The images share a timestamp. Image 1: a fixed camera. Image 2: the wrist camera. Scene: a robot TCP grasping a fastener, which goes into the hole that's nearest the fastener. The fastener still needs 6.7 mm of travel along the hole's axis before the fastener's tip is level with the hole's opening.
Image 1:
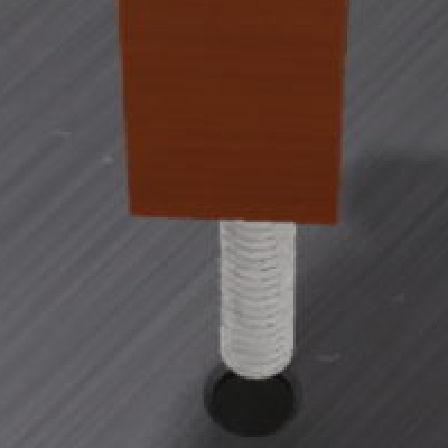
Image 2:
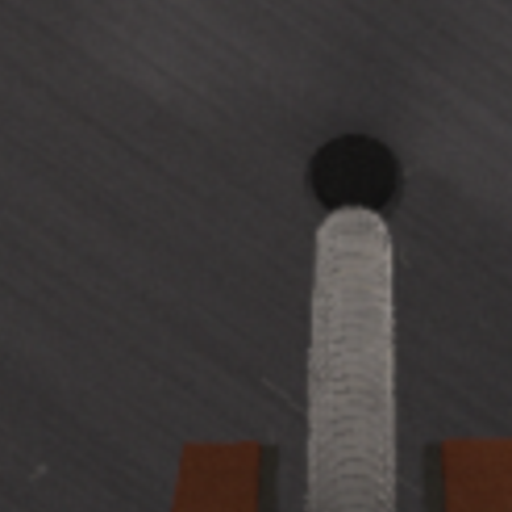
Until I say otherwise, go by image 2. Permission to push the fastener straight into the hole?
Yes. It's lined up and straight, so slide it straight in.
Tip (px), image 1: [256, 349]
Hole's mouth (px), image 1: [252, 394]
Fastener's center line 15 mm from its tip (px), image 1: [257, 239]
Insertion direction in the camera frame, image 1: [0.01, 0.60, 0.80]
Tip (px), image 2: [352, 241]
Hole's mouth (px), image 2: [354, 183]
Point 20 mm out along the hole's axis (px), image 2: [353, 359]
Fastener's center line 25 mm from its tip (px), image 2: [351, 489]
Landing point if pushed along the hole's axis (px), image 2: [353, 187]
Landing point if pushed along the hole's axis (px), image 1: [256, 395]
